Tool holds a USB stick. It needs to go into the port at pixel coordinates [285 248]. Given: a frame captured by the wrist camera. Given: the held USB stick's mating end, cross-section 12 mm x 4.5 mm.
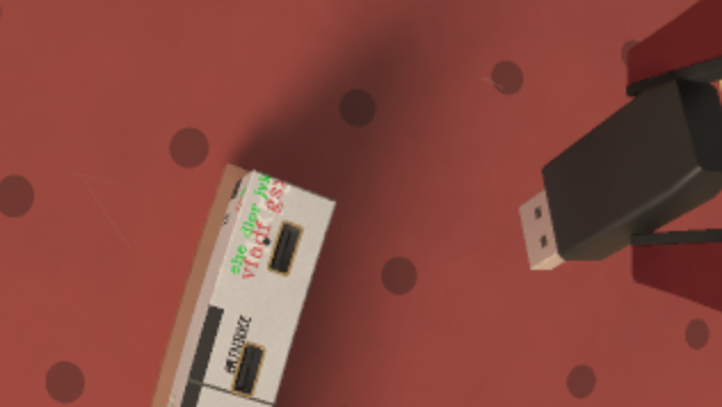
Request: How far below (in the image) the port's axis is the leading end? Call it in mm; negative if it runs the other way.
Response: 0.3
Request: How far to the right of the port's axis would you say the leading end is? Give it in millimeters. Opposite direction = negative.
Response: 27.0
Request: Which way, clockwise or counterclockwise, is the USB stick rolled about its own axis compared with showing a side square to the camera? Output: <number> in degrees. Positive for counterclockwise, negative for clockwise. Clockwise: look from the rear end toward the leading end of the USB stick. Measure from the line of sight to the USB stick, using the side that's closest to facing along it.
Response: -28
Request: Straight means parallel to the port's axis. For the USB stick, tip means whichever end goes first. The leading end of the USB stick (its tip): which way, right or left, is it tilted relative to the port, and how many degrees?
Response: Left, 5°
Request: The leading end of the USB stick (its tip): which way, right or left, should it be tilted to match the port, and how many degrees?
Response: Right, 5°
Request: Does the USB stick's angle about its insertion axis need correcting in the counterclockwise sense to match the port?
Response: No.
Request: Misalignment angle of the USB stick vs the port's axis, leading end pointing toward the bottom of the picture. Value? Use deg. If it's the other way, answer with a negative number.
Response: 18
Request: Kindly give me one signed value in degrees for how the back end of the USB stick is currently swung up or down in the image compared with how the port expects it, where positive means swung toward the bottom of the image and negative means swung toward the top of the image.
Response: -18°
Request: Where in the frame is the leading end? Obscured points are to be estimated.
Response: (534, 238)
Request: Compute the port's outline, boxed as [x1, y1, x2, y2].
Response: [269, 222, 301, 274]
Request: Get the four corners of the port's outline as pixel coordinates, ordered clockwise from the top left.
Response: (284, 222), (301, 228), (286, 274), (269, 268)
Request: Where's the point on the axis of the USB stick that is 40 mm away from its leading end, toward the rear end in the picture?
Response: (679, 143)
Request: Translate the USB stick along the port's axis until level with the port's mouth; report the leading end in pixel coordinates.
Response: (381, 250)
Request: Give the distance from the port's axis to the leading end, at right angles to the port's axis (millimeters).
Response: 27.0 mm
